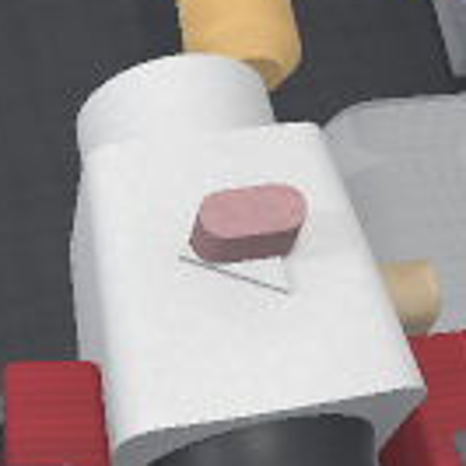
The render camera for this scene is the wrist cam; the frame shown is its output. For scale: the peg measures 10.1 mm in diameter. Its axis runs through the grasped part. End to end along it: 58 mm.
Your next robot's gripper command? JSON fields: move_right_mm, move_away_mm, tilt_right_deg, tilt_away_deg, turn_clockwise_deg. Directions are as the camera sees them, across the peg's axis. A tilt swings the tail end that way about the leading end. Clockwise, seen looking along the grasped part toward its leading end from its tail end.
{"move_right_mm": 7.1, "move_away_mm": -1.5, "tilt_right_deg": -5, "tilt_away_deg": -2, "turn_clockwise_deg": 0}
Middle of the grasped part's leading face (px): [170, 111]
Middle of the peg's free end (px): [248, 78]
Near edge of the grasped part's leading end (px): [159, 56]
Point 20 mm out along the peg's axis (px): [286, 281]
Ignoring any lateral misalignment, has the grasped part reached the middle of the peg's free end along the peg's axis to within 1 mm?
Yes
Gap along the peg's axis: 0.8 mm
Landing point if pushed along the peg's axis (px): [169, 103]
